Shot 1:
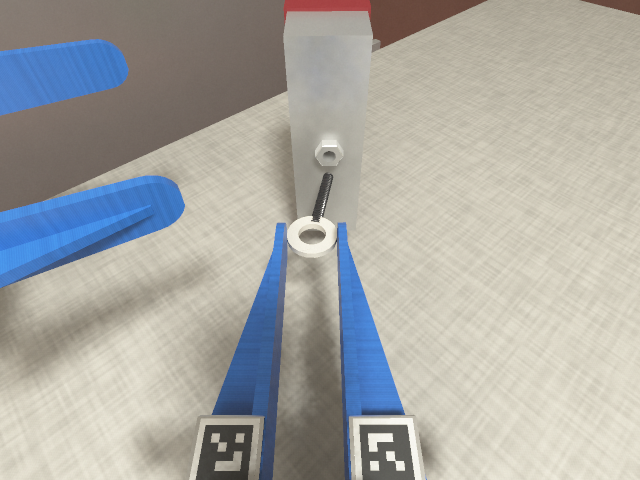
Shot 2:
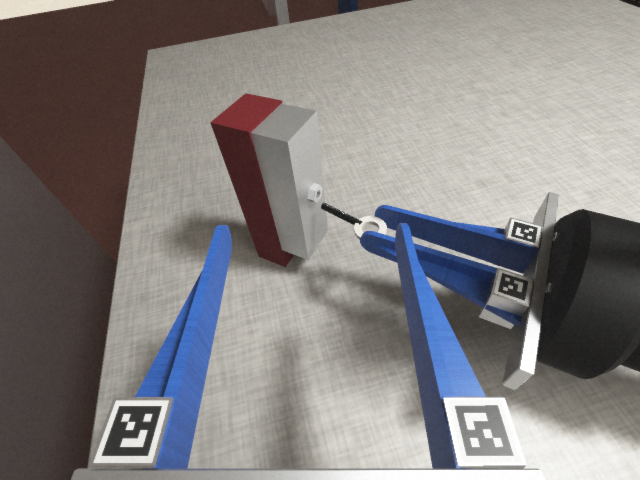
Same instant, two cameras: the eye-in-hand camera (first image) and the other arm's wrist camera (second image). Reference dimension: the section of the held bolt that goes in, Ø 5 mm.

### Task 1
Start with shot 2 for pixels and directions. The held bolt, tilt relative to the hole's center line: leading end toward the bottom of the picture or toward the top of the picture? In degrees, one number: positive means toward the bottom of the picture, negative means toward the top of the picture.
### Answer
-8
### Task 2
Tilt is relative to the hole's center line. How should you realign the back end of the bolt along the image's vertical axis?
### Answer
Tilt it up
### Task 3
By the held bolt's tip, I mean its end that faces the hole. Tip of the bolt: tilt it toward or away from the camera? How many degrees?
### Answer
Toward, 7°
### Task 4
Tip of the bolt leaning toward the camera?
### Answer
No
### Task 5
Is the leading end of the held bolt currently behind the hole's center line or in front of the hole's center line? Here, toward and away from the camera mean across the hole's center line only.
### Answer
Behind
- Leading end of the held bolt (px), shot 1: (328, 176)
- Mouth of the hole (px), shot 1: (329, 156)
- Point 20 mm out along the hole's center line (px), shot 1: (329, 185)
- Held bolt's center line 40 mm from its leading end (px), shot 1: (311, 239)
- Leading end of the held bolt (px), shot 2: (322, 205)
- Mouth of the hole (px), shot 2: (318, 194)
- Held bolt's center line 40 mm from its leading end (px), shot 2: (372, 230)
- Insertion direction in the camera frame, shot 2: [-0.88, -0.31, 0.35]
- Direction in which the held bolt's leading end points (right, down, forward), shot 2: [-0.78, -0.44, 0.44]
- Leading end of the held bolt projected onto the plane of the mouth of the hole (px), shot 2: (319, 204)
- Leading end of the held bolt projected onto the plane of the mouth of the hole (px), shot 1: (328, 172)
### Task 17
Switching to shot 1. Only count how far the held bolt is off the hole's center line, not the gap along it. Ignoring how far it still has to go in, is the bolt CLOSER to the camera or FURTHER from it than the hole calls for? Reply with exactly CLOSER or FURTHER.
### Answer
FURTHER
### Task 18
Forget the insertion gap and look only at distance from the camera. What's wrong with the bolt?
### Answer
Too far from the camera.
